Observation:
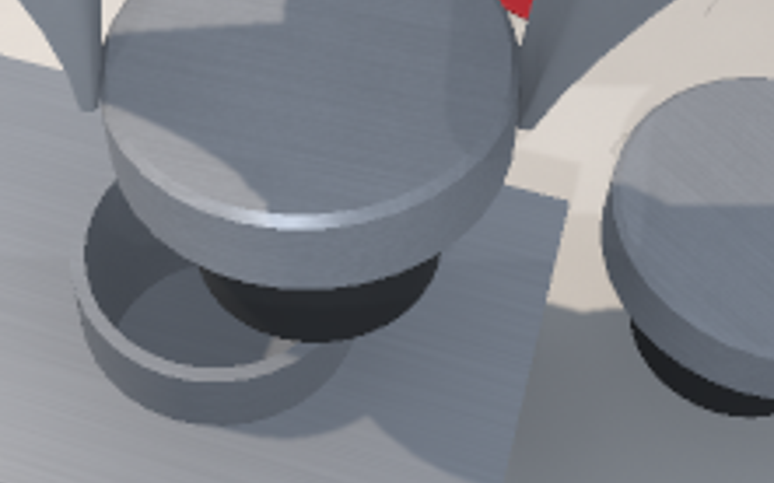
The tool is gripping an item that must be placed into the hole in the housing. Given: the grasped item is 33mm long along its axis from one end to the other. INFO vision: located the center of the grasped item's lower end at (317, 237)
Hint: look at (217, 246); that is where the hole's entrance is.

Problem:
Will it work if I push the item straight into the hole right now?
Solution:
Not yet. Tilt the item's upper end 3° right and 5° closer to the camera, pivoting on its bottom. Shift the item 12 mm left and 1 mm farther from the camera. Then push it straight in.
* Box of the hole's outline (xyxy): [84, 137, 349, 367]
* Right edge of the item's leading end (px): (441, 232)
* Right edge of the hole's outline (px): (350, 244)
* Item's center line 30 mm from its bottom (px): (307, 70)
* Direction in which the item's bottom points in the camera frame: [0.07, 0.69, 0.72]
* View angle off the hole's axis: 31°
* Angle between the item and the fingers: 10°
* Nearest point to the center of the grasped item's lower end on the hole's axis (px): (216, 232)
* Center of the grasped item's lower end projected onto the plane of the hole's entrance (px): (317, 251)
